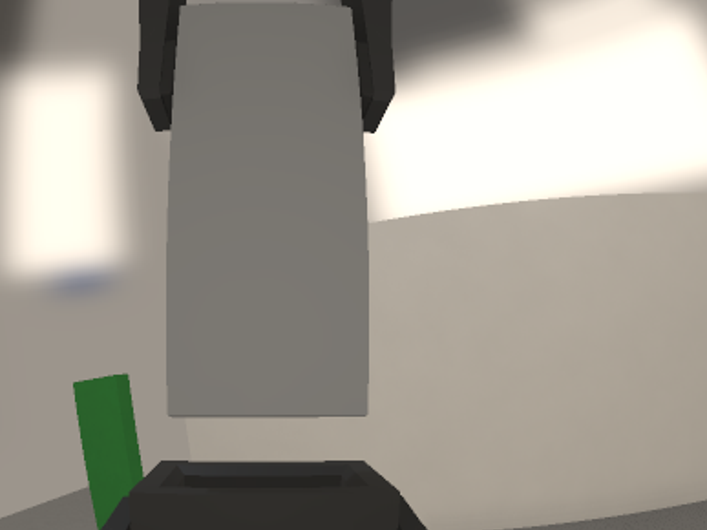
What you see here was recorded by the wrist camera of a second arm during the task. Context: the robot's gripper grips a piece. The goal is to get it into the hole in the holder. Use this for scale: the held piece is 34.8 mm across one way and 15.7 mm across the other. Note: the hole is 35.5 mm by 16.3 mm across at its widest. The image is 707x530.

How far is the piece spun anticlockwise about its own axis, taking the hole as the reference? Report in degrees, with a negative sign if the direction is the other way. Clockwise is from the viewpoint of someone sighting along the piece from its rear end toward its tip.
0
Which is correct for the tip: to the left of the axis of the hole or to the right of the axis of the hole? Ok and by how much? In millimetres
0.6 mm right
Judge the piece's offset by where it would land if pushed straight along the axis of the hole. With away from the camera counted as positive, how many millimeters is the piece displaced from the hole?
-6.3 mm
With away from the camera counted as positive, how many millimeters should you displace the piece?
6.3 mm
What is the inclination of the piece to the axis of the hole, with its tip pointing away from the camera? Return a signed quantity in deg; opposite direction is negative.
3
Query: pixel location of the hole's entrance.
(263, 475)
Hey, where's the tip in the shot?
(267, 411)
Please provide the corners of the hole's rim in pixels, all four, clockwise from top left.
(184, 466), (341, 466), (357, 484), (171, 484)
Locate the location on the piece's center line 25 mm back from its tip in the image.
(267, 277)
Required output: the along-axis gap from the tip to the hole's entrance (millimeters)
13.9
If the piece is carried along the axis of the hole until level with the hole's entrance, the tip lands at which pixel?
(266, 482)
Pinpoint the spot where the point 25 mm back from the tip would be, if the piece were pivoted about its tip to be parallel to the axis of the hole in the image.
(266, 279)
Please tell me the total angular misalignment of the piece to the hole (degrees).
3
